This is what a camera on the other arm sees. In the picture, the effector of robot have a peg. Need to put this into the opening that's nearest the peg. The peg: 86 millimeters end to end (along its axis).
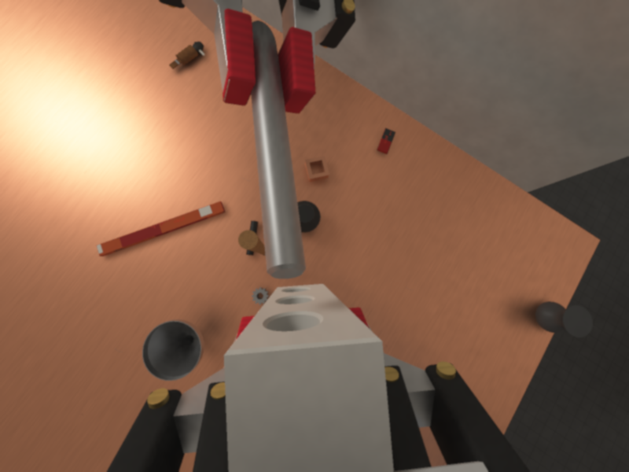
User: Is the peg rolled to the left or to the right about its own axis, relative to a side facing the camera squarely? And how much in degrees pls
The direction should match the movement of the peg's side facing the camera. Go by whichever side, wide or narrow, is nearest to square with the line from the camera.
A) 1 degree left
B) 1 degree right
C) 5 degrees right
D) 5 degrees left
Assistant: D
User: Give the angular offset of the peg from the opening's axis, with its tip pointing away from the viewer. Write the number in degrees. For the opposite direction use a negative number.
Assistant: -12
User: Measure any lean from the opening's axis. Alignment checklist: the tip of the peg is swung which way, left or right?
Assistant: right
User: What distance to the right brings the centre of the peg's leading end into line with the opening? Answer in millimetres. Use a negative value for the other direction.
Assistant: 1
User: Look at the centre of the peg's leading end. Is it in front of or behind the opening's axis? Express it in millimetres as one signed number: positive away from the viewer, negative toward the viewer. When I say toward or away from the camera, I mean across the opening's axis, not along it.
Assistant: 7
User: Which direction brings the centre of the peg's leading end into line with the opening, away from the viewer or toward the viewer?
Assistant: Toward
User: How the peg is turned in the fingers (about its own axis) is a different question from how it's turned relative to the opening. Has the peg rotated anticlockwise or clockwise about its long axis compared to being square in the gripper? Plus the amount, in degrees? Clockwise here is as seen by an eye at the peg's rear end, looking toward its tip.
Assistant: Clockwise, 23 degrees
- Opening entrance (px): (293, 319)
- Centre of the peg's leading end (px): (287, 274)
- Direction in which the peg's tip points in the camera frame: [0.14, 0.95, -0.29]
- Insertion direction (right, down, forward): [0.07, 0.99, -0.08]
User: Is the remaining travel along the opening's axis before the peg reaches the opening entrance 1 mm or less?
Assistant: No
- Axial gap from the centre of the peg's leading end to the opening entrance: 11 mm
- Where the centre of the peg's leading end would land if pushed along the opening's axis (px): (289, 314)
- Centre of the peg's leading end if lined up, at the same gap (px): (290, 275)
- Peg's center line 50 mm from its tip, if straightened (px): (276, 103)
